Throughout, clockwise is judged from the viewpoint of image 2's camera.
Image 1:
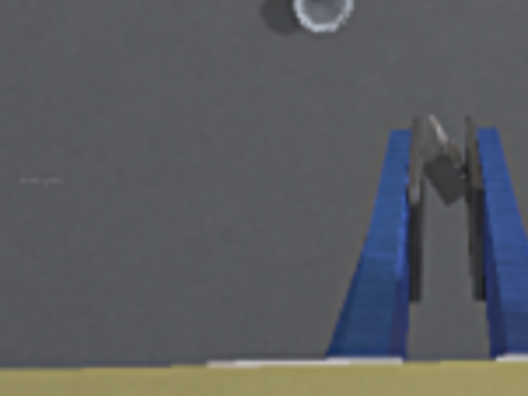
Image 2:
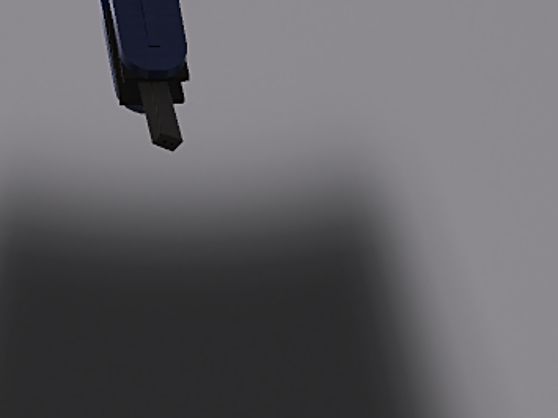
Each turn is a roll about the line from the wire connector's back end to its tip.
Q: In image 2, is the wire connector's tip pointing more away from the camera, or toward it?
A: Toward
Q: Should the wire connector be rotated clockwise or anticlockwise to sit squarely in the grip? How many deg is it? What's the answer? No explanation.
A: 31° anticlockwise
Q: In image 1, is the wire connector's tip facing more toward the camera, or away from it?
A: Away
